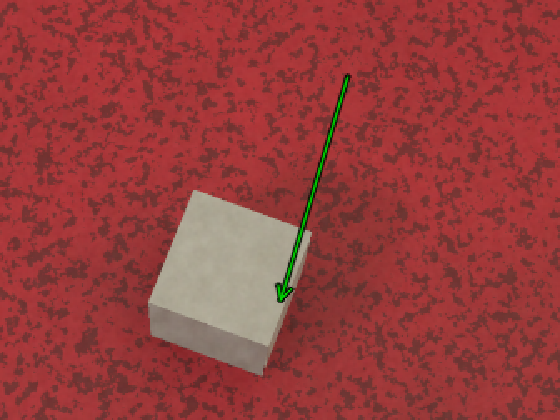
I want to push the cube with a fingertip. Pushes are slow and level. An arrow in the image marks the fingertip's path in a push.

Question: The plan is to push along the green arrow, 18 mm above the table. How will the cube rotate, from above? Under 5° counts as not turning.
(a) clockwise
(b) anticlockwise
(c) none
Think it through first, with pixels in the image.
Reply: The push goes from (347, 76) to (280, 299).
In the image, it goes mostly down.
The center of mass is at (228, 285). Projected to the push's height, it's at (229, 276).
The push's line passes right of the center of mass.
Pushing down, right of the center of mass, turns it clockwise.
Answer: a
